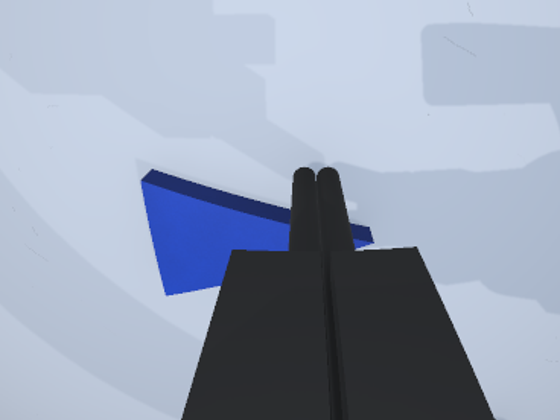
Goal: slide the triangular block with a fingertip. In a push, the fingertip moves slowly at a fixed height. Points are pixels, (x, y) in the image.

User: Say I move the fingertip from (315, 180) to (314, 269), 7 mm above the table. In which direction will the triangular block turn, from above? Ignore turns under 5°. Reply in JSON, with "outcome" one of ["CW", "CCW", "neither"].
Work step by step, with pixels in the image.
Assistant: In the image, it goes mostly down.
The center of mass is at (225, 238).
The push's line passes right of the center of mass.
Pushing down, right of the center of mass, turns it clockwise.
Answer: {"outcome": "CW"}
